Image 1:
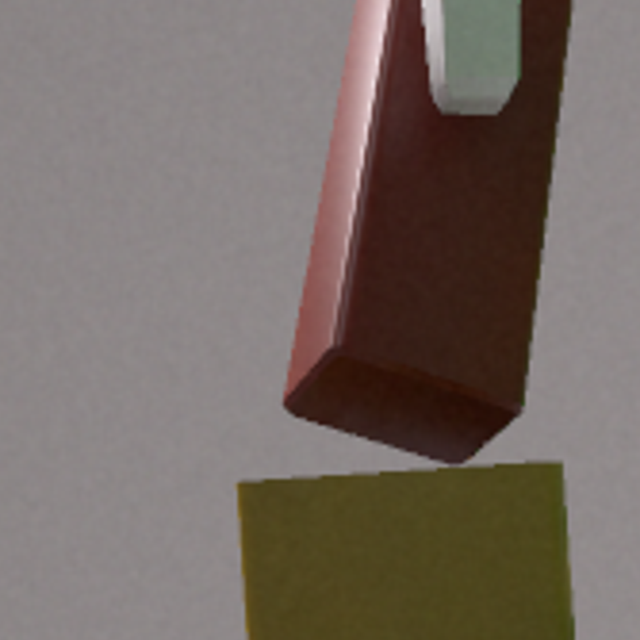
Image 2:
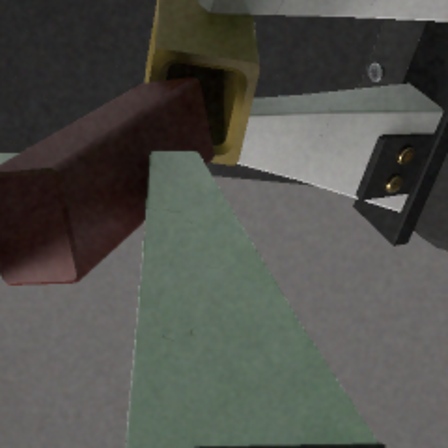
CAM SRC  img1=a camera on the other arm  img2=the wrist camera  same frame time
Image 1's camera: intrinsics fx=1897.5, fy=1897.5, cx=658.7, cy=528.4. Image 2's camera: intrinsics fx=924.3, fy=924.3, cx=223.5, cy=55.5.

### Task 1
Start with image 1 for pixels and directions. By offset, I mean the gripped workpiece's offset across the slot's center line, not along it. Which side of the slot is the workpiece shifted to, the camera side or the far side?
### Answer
The far side, 3.6 mm.
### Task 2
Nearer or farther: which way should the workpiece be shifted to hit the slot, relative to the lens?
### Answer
Nearer
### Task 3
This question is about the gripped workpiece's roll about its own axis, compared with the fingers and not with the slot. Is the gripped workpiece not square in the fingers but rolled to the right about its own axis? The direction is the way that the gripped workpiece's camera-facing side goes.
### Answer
Yes
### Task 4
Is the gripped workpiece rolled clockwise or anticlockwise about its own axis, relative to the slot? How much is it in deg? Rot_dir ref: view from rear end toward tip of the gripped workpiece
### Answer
Anticlockwise, 24.5°
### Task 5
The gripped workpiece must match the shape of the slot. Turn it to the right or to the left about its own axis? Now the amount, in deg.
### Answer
Left, 24.5°
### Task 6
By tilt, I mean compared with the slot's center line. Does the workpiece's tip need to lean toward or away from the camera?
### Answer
It needs to lean away from the camera.
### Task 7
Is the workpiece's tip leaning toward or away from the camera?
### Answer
It's leaning toward the camera.
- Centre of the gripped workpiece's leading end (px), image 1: [401, 413]
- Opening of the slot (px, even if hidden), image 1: [406, 477]
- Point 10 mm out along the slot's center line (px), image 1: [396, 333]
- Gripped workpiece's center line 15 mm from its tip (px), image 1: [428, 237]
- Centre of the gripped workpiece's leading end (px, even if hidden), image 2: [176, 121]
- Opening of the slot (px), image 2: [197, 109]
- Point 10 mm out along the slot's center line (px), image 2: [197, 141]
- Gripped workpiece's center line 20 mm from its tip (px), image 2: [125, 159]
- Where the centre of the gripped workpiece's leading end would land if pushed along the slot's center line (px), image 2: [177, 107]
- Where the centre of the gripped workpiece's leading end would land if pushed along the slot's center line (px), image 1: [405, 479]
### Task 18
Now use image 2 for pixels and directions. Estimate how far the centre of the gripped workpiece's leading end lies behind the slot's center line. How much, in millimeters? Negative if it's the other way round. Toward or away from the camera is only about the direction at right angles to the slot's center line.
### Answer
-0.3
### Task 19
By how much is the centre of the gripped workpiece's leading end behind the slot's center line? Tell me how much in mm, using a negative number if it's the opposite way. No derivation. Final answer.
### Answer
-0.3
